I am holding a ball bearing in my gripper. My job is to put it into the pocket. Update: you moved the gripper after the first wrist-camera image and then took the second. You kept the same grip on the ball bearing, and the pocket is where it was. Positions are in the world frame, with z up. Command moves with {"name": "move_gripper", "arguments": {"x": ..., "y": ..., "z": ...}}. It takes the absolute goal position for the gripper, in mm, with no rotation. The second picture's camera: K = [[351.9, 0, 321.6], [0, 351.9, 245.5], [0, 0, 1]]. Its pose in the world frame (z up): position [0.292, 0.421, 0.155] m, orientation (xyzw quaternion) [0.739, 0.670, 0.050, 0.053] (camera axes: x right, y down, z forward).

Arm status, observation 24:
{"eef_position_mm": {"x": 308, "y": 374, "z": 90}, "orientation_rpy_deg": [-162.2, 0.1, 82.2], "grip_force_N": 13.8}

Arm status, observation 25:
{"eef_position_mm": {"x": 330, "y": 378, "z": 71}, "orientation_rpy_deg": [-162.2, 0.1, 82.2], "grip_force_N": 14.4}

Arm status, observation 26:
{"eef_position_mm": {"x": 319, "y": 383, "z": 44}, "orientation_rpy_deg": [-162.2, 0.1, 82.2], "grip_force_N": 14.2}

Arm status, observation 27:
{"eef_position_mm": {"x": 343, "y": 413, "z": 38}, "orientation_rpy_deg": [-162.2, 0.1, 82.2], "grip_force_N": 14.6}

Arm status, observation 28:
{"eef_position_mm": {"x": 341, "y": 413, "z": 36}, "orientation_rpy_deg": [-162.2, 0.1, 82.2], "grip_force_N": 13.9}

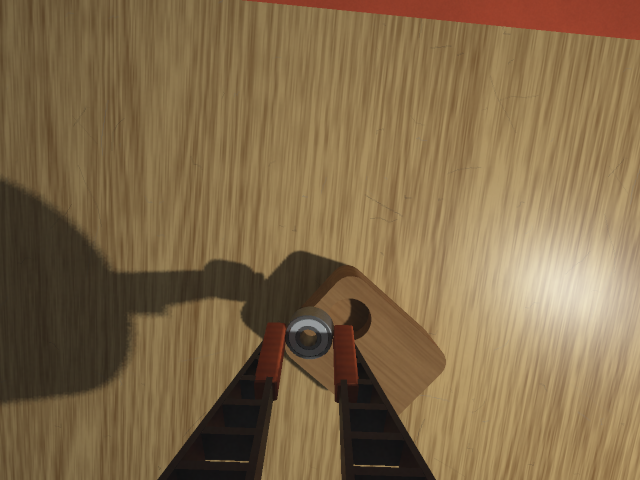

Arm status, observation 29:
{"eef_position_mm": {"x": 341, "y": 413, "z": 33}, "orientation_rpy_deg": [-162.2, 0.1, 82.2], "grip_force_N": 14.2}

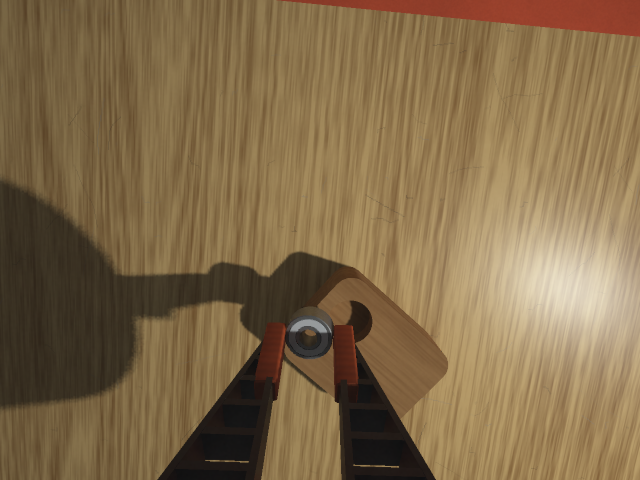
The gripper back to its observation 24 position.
{"name": "move_gripper", "arguments": {"x": 308, "y": 374, "z": 90}}
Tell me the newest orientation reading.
[-162.2, 0.1, 82.2]
